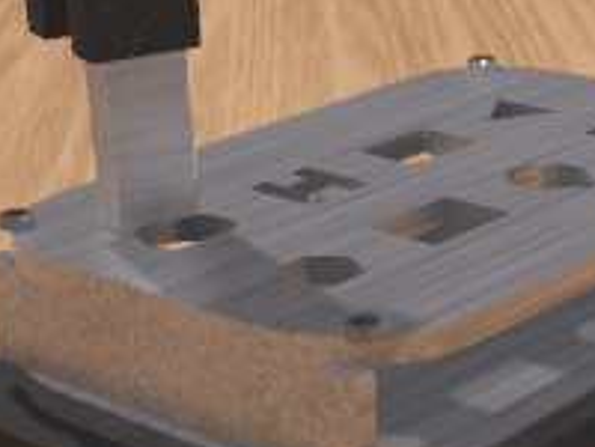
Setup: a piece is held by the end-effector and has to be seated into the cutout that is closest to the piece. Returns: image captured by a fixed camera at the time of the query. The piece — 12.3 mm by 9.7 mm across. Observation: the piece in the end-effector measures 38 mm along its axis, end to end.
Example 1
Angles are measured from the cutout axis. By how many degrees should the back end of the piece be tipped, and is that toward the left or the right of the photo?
2°, toward the right.
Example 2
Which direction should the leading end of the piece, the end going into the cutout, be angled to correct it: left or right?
left
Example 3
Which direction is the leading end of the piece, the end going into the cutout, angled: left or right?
right
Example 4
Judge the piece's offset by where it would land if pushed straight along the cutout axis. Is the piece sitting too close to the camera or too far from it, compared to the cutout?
Too far
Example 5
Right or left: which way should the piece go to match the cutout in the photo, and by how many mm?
Right, 4.4 mm
